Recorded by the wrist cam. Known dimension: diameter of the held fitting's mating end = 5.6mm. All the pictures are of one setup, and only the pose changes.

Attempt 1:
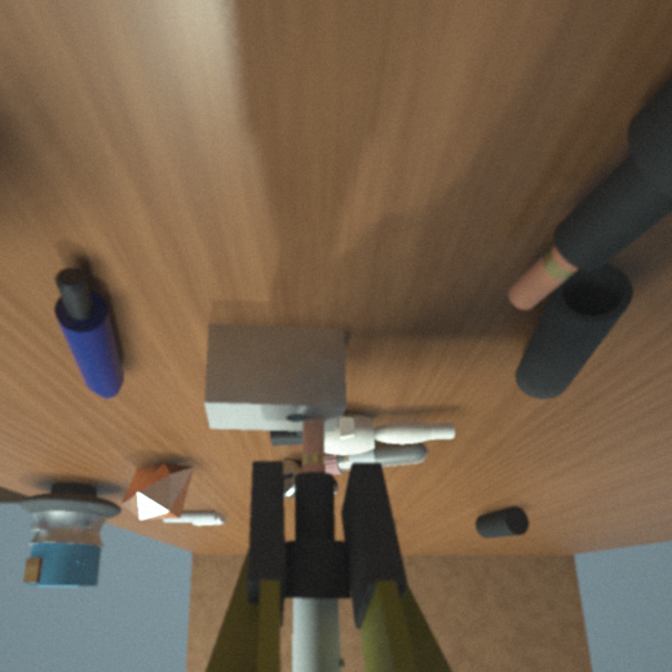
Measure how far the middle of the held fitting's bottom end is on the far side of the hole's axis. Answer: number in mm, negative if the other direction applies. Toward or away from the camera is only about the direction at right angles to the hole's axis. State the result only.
2.7
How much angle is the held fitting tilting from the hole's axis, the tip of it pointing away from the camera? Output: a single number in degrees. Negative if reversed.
0
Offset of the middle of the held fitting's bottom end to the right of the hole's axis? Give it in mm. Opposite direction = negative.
3.8

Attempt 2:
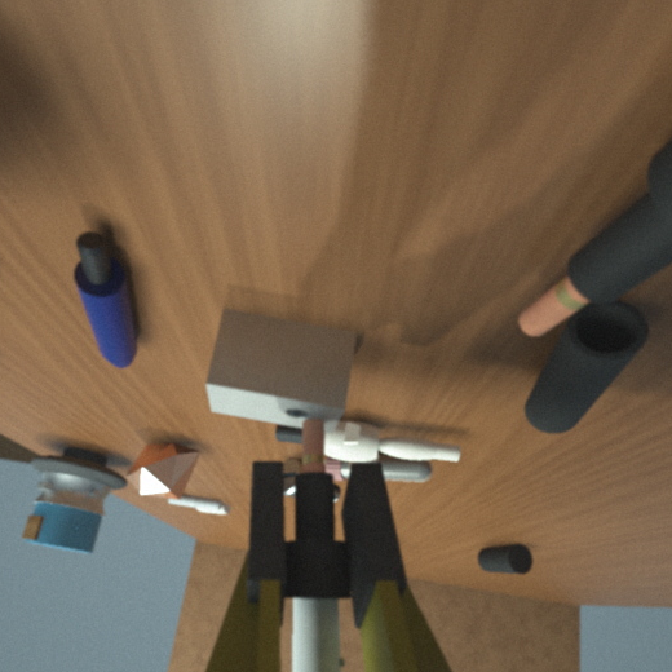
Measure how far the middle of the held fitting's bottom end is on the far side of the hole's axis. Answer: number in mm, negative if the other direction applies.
2.5
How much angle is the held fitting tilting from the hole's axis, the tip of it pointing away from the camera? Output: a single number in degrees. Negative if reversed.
0
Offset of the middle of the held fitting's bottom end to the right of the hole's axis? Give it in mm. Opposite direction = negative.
4.3

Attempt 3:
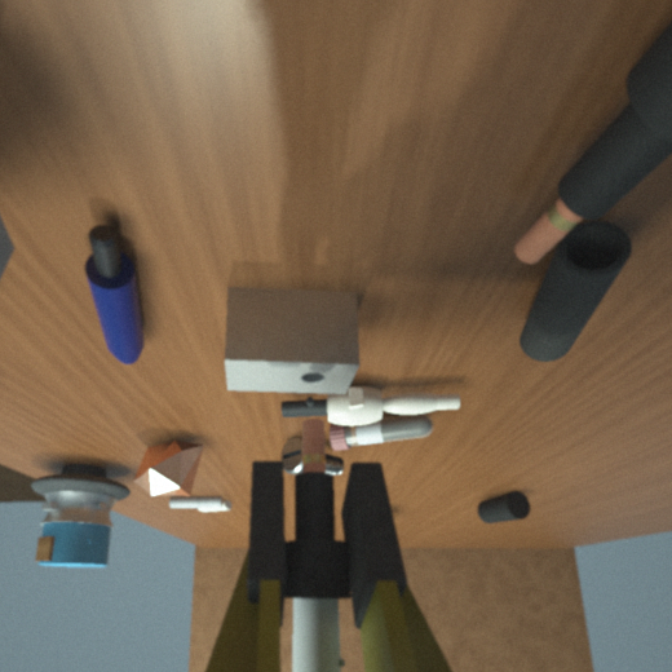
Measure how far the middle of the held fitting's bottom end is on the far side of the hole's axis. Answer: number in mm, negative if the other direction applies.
0.0
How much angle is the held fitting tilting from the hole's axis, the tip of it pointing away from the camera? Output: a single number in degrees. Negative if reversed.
0
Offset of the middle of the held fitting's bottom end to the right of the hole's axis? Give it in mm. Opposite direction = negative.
0.0

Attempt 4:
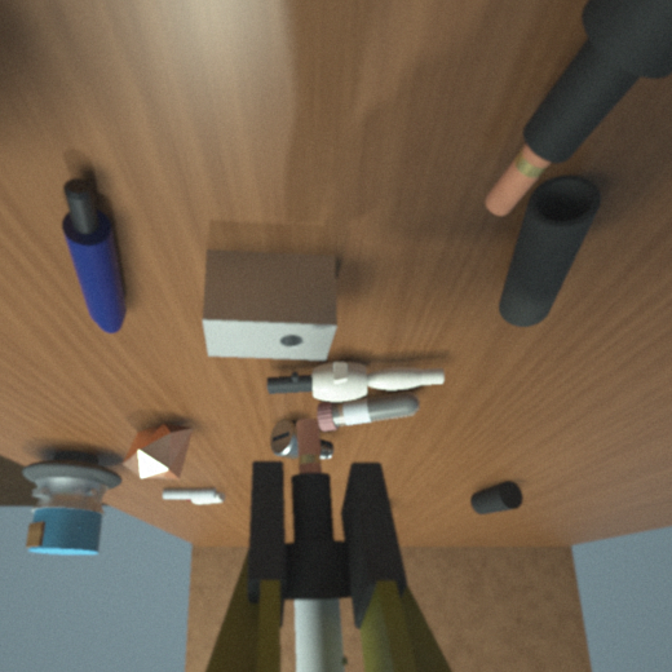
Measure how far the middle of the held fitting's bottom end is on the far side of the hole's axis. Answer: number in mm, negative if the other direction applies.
1.8
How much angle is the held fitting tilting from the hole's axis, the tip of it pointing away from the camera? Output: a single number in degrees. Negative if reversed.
-2
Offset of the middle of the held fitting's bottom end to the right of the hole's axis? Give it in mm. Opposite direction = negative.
4.0

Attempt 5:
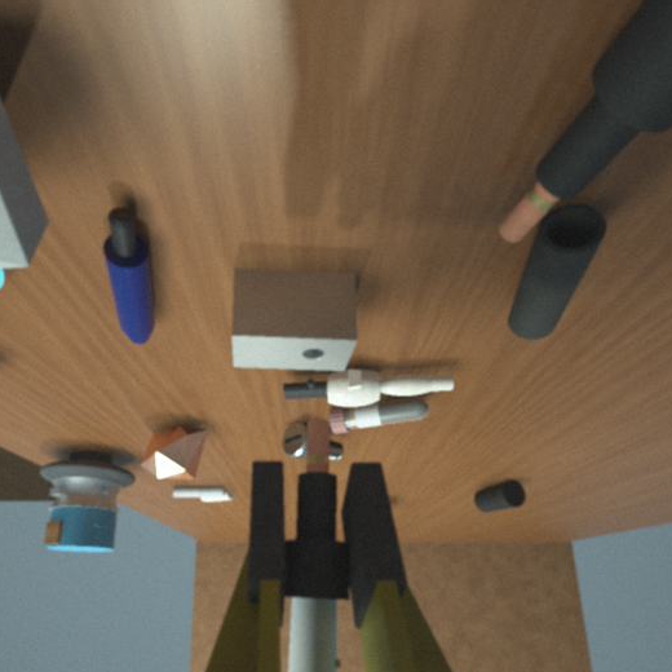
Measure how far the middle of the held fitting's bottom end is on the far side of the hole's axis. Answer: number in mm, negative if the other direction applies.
-5.9
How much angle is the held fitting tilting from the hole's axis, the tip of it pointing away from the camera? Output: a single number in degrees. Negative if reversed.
0
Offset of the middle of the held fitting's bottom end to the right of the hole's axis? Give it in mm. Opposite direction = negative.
1.1
